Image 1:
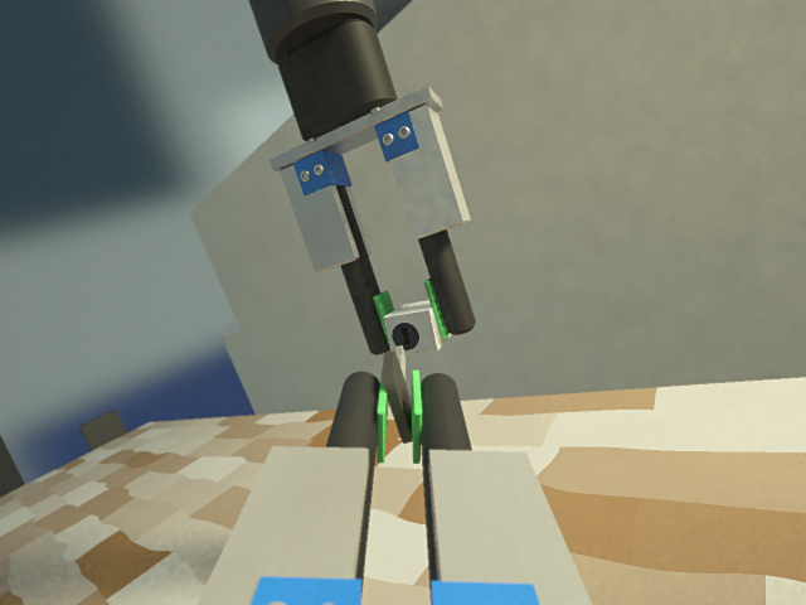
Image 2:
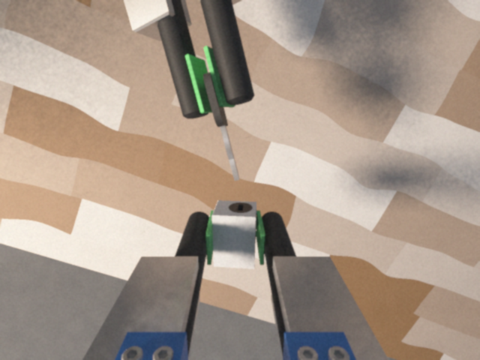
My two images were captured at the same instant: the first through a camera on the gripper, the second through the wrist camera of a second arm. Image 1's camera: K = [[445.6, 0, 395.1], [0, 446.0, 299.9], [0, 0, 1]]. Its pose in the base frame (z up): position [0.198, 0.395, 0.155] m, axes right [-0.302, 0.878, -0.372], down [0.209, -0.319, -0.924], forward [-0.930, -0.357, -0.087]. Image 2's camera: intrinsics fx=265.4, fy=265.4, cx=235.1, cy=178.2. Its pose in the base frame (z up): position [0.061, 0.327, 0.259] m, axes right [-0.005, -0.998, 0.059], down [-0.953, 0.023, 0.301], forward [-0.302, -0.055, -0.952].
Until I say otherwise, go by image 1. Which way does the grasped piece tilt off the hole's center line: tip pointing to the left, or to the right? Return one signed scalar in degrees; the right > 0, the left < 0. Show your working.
Tip at [400, 348]
50 mm back along its center line: [398, 403]
If it were straight, that would be at [355, 387]
The difference has a component of 40.8 px to the right
At about 2.74 px/mm, that's 40.8 / 2.74 = 14.9 mm
Its back end leans asin(14.9 / 50) = 17° that way, so its tip points to the left
Answer: -17
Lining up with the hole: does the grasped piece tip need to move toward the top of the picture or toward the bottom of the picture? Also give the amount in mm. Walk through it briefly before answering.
Tip at [400, 348], hole at [405, 336]
Gap along the axis ≈ 16.1 mm
Pushed straight in, it lands at [410, 339]
Its miss has a component of 2.3 px toward the bottom of the picture
Scale that way ≈ 2.0 px/mm
Offset = 2.3 / 2.0 = 1.2 mm
Answer: Up, 1.2 mm
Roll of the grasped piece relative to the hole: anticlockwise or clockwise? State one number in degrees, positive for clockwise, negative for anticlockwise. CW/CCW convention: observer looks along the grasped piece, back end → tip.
-3
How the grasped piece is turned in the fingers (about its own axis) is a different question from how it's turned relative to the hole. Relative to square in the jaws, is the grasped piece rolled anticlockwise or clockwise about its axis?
Anticlockwise
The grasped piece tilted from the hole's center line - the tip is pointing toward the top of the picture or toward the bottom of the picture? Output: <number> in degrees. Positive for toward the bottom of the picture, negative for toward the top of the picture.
-6
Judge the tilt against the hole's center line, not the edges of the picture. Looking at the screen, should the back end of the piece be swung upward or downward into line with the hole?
upward
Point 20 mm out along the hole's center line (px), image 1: [392, 347]
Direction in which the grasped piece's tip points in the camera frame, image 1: [0.02, -0.28, 0.96]
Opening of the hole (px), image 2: [240, 207]
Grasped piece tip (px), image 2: [237, 180]
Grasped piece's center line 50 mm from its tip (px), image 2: [213, 90]
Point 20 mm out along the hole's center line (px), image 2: [240, 174]
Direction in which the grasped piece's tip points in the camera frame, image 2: [0.25, 0.96, 0.14]
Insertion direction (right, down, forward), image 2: [0.00, 0.94, 0.34]
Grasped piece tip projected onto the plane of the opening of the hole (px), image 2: [237, 206]
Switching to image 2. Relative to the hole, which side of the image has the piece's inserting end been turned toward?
Right
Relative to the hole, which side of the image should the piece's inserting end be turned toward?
Left
